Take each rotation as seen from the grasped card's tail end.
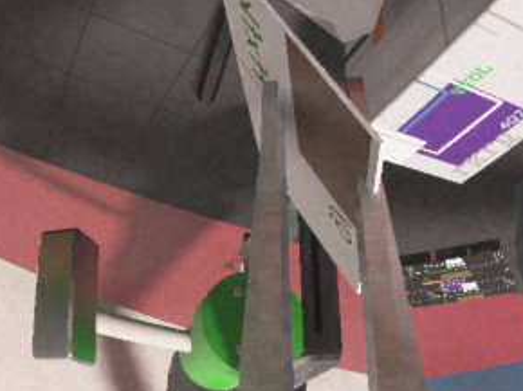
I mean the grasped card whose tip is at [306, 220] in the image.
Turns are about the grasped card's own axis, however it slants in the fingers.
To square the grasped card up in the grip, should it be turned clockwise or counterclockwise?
clockwise
